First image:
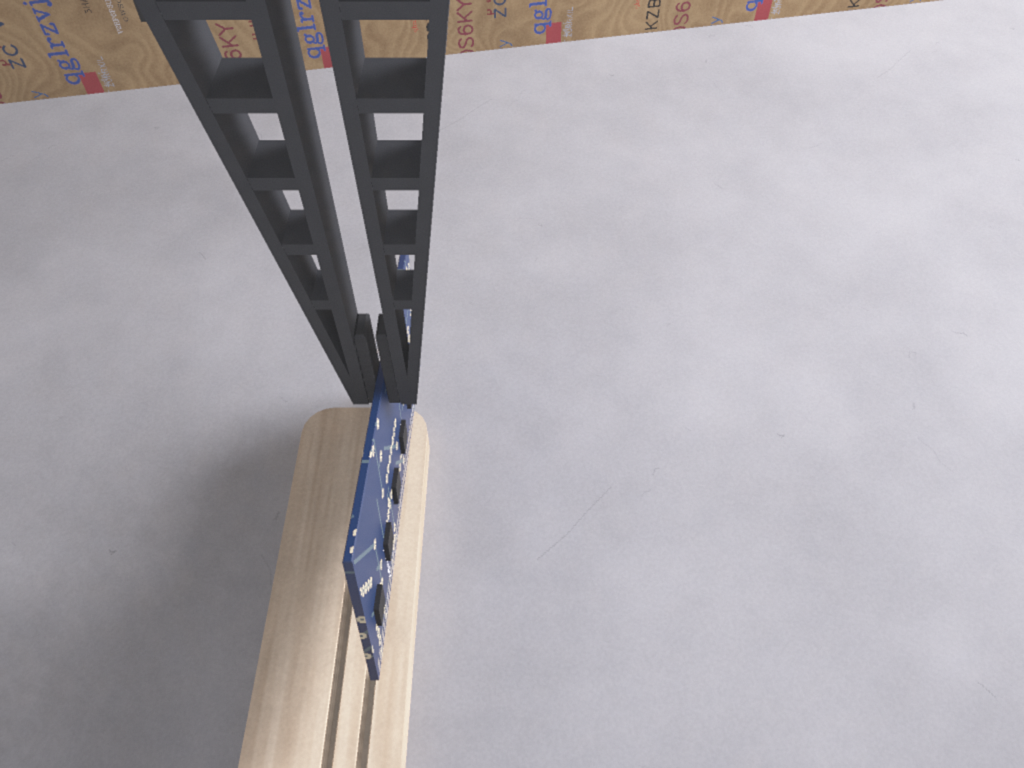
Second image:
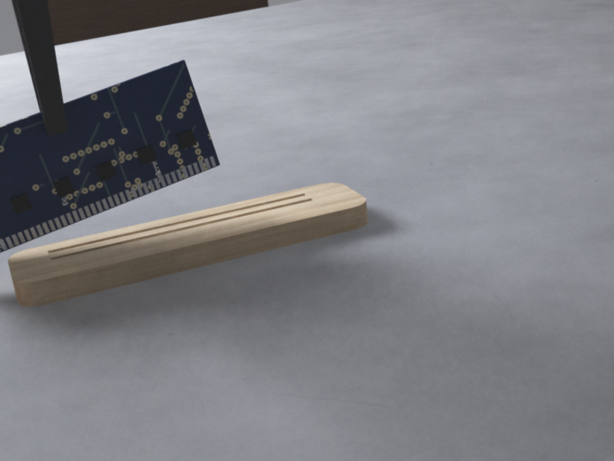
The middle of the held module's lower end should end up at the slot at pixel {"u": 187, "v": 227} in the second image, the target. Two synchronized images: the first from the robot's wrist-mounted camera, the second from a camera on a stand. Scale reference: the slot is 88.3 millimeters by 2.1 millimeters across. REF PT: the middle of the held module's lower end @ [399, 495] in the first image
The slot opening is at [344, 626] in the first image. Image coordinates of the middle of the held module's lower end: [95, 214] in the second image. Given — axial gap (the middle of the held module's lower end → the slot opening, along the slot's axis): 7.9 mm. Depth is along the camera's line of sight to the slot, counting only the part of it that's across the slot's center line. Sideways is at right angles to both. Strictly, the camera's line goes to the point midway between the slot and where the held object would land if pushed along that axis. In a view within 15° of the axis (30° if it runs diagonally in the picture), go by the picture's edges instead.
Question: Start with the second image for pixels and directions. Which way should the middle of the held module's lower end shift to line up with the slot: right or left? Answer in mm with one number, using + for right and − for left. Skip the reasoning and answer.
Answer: 28.2
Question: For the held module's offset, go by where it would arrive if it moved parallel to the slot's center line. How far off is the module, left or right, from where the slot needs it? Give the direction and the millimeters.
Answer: 28.2 mm left
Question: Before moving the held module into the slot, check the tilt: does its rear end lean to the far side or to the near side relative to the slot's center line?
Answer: Near side
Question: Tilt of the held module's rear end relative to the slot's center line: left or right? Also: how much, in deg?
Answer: 10.1° left
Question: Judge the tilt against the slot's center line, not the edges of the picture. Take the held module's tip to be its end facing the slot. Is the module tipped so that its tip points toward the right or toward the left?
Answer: Its tip points toward the right.
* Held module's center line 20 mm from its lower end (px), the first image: [390, 433]
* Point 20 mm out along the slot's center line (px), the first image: [327, 587]
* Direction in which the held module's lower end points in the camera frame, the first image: [0.00, 0.74, 0.67]
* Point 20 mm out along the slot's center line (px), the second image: [178, 169]
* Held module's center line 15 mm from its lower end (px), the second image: [78, 172]
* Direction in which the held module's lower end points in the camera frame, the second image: [0.27, 0.88, 0.40]
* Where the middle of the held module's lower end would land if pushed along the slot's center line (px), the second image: [100, 236]
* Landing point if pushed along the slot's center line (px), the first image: [403, 512]
